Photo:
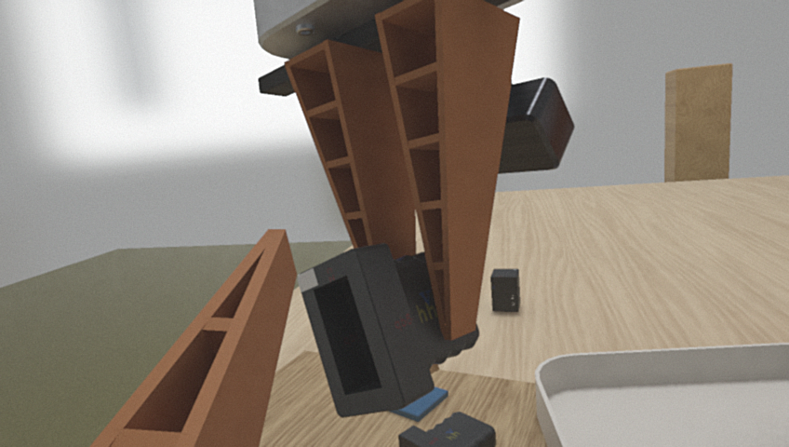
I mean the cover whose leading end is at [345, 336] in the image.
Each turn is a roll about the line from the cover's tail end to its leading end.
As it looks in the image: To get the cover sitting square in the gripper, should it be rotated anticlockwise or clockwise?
clockwise
